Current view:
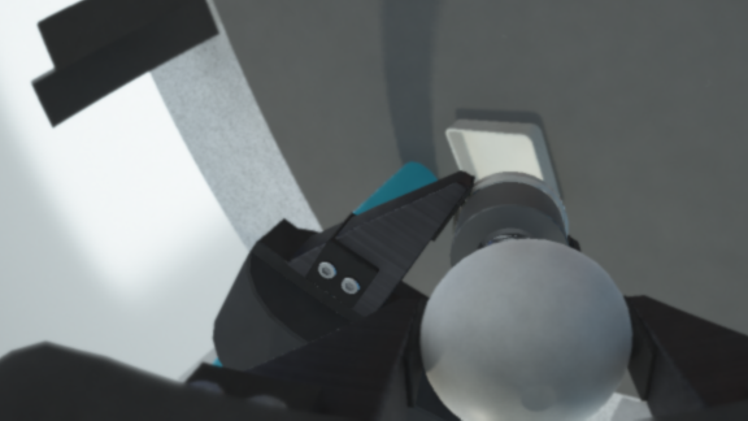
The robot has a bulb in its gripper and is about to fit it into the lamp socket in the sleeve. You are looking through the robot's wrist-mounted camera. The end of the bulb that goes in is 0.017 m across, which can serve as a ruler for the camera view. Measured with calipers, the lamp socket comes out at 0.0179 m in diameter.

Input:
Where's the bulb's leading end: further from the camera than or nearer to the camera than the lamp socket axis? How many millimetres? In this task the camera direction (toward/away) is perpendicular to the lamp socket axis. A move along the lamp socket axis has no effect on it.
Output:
0 mm

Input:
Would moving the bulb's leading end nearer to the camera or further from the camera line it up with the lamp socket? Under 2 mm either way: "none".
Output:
none

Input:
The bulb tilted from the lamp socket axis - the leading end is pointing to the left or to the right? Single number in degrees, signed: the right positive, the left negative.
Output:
-4

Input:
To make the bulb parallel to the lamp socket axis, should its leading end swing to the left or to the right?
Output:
right

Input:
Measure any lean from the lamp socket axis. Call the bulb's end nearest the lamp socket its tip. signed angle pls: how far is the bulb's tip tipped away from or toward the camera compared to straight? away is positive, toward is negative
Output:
+6°

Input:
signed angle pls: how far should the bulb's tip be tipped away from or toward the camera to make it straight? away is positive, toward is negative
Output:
-6°

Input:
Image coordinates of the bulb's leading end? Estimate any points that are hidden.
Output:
(510, 262)

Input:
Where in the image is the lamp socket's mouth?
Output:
(510, 259)

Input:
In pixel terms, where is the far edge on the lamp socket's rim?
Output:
(510, 288)

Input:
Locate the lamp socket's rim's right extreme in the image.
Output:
(545, 259)

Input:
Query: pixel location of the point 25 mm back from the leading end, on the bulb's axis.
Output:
(519, 306)

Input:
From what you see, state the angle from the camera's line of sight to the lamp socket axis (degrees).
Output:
27

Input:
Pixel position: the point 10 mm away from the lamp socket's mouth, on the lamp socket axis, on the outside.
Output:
(510, 278)

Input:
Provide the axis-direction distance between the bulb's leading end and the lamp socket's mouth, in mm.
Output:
3

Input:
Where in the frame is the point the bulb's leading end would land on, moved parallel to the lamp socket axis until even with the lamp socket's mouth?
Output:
(510, 258)

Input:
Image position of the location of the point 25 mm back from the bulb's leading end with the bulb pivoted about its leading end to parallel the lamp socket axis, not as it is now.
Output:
(510, 317)
